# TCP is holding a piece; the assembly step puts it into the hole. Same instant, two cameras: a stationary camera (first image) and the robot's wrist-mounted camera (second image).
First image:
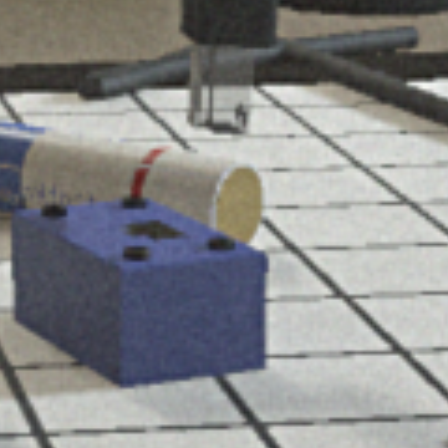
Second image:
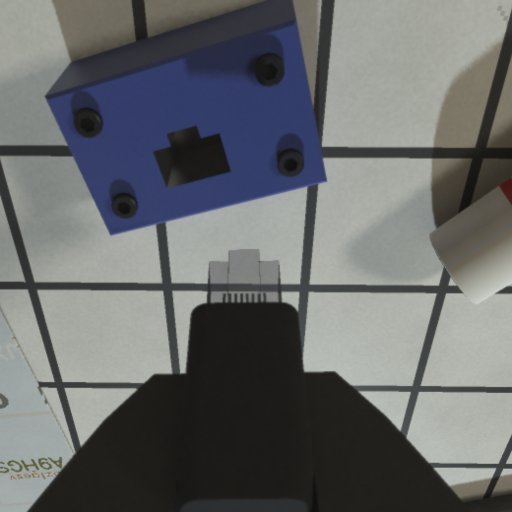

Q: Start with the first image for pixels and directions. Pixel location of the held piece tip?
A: (222, 127)
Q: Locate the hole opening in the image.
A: (155, 230)
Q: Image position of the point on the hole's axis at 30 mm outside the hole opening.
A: (156, 53)
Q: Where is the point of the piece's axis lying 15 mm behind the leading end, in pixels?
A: (227, 40)
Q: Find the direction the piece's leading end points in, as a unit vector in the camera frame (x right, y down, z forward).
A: [-0.04, 0.99, 0.11]
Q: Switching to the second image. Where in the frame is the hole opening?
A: (192, 161)
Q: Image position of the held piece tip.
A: (244, 276)
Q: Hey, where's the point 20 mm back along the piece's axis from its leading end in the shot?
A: (244, 358)
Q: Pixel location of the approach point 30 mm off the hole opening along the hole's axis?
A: (175, 252)
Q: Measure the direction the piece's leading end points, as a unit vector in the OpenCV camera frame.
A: [0.00, -0.72, 0.69]
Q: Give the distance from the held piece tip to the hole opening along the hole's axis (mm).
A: 15.1 mm
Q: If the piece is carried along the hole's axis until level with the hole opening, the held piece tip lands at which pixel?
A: (245, 231)
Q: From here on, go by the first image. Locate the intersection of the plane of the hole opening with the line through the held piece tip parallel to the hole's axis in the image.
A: (221, 214)
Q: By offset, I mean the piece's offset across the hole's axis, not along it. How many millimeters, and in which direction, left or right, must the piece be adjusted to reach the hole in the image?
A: 11.0 mm, left
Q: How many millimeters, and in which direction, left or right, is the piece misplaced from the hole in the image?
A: 11.0 mm, right
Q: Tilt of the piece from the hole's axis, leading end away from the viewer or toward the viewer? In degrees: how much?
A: Toward, 2°
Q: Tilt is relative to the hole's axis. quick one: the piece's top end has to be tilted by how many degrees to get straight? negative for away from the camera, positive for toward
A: +2°
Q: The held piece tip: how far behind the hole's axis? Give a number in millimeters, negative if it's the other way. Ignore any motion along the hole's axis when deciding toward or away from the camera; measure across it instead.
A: 12.0
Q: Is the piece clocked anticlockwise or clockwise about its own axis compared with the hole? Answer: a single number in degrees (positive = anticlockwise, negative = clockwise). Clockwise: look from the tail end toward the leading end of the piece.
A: -15
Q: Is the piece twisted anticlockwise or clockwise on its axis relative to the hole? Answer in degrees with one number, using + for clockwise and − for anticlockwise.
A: 15
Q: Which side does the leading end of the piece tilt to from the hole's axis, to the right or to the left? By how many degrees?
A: Left, 3°
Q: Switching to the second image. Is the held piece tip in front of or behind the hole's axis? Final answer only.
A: Behind
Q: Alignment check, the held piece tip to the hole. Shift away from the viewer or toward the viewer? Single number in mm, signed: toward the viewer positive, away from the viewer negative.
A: 12.3
